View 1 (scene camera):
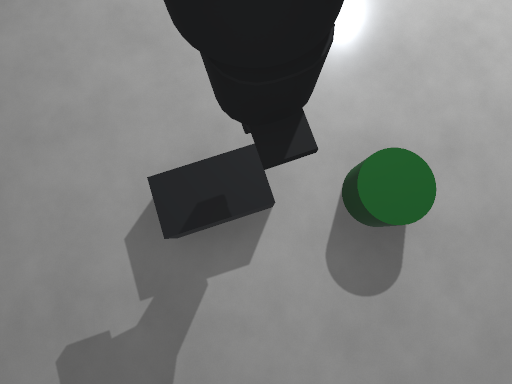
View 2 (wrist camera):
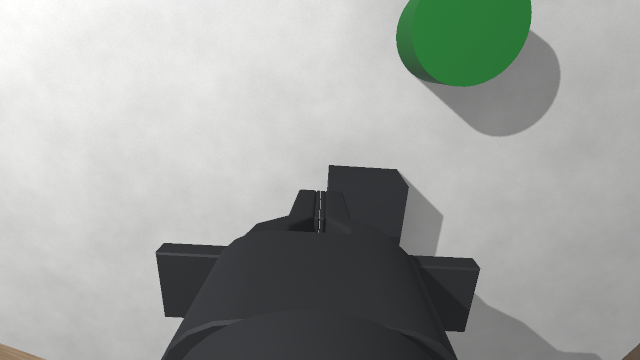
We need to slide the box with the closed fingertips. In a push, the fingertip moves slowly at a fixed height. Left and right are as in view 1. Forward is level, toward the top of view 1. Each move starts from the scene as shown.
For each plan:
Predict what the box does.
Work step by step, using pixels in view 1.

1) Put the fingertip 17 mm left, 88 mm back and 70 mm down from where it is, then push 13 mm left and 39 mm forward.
Center of mass: (214, 193)
Path: (233, 254) to (218, 206)
The line of the push goes through the center of mass.
That leaves almost no lever to turn it.
Answer: It slides along with almost no turn.

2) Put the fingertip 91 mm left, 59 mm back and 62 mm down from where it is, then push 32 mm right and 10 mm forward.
Center of mass: (214, 193)
Path: (139, 218) to (180, 204)
The line of the push goes through the center of mass.
That leaves almost no lever to turn it.
Answer: It slides along with almost no turn.

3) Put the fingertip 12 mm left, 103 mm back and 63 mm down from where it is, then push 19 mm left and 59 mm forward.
Center of mass: (214, 193)
Path: (238, 275) to (216, 198)
The line of the push goes through the center of mass.
That leaves almost no lever to turn it.
Answer: It slides along with almost no turn.

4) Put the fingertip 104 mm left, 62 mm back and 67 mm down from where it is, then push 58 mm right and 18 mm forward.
Center of mass: (214, 193)
Path: (124, 222) to (198, 200)
The line of the push goes through the center of mass.
That leaves almost no lever to turn it.
Answer: It slides along with almost no turn.

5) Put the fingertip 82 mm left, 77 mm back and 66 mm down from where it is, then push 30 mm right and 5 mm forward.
Center of mass: (214, 193)
Path: (151, 241) to (189, 234)
Looking along the push, its line passes 28 mm right of the center of mass.
Pushing on the right turns it counterclockwise.
Answer: It slides, and turns counterclockwise by about 10° (seen from above).
